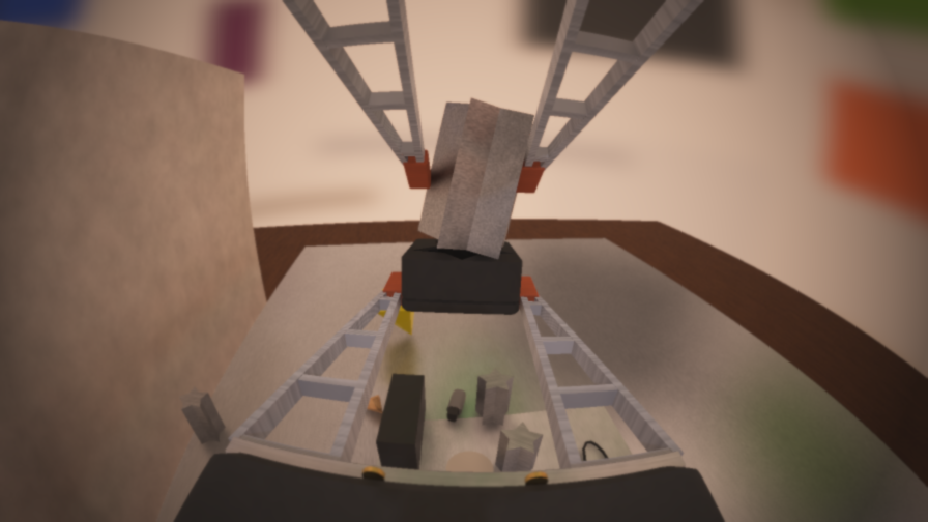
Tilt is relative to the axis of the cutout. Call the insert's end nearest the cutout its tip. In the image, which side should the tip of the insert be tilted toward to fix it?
Right
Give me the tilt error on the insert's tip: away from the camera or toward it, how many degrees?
Away from the camera, 4°
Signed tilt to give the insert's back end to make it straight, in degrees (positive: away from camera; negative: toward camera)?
+4°
